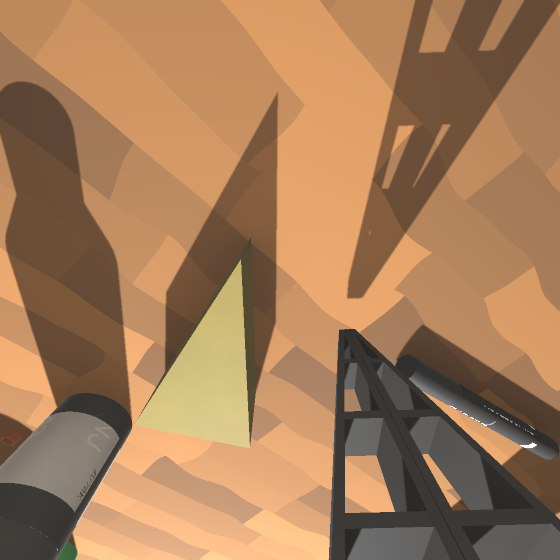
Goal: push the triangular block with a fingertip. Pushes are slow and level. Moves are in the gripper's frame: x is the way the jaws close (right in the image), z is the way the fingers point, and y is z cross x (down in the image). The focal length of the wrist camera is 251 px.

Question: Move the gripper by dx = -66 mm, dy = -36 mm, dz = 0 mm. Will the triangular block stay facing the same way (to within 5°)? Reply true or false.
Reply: false
